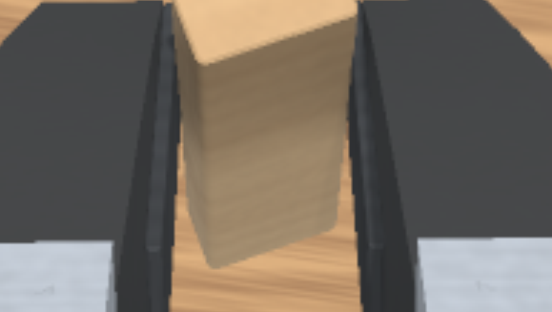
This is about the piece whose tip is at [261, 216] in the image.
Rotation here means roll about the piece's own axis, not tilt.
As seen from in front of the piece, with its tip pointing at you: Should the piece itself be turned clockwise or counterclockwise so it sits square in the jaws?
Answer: Counterclockwise
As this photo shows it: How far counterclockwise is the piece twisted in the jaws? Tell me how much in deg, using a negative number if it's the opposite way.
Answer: 19
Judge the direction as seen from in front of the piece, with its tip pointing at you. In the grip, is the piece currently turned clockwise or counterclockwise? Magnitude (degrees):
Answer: Clockwise, 19 degrees
